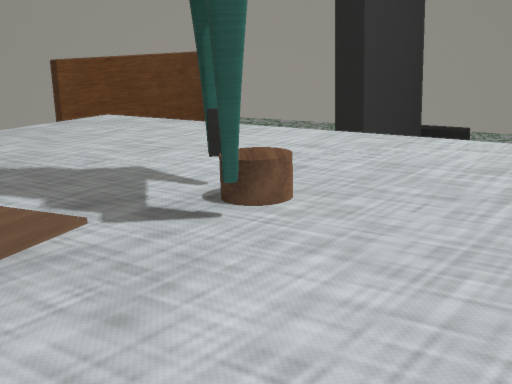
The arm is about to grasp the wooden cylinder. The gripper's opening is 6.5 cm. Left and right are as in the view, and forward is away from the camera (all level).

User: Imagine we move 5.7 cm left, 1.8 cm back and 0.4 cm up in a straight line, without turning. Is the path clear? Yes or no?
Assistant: Yes
